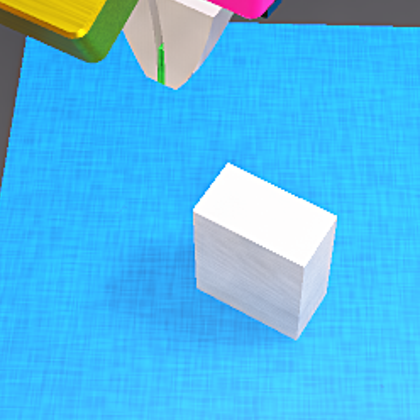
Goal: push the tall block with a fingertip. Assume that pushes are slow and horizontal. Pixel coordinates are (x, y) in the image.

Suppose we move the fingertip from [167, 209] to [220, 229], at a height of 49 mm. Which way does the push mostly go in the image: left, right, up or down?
right

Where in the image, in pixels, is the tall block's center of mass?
[263, 254]

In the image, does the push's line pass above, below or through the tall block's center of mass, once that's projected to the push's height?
Through it

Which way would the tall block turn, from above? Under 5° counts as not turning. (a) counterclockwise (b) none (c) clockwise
b
